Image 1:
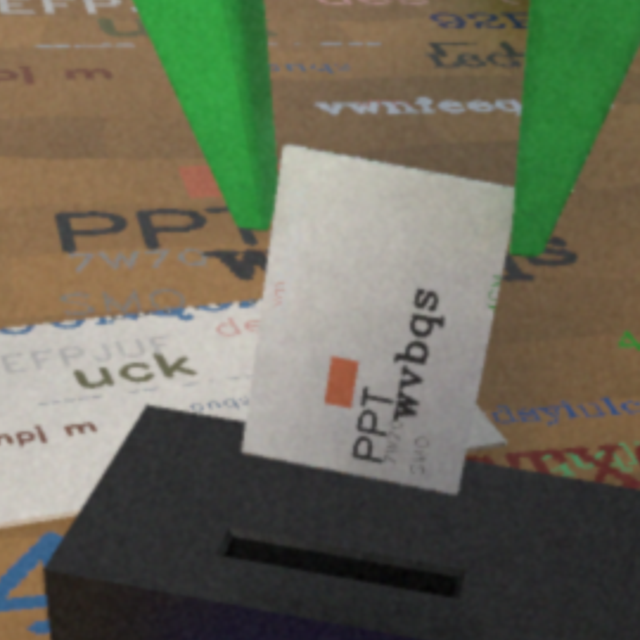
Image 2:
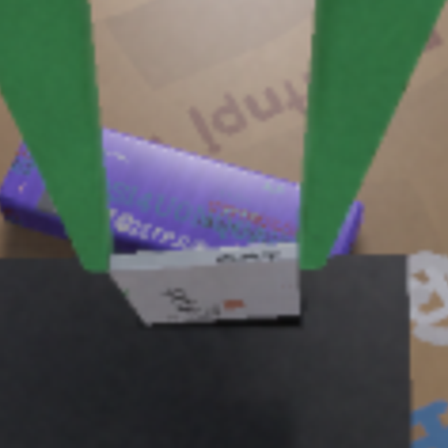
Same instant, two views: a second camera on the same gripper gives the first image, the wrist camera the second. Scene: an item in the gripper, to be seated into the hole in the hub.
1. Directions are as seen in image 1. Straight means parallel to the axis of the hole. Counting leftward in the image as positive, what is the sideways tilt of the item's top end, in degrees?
-5°
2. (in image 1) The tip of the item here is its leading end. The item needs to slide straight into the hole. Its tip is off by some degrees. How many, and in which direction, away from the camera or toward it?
18 degrees, toward the camera.
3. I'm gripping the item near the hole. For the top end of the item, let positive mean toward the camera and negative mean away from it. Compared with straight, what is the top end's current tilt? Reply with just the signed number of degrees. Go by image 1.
-18
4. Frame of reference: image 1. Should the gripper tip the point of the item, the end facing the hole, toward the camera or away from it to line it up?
Away from it
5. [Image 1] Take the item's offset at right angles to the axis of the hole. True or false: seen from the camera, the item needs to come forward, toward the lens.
True
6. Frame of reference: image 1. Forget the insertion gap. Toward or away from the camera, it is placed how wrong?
Too far away from the camera
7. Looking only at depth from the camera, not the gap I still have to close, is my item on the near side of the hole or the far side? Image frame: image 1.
It's on the far side.
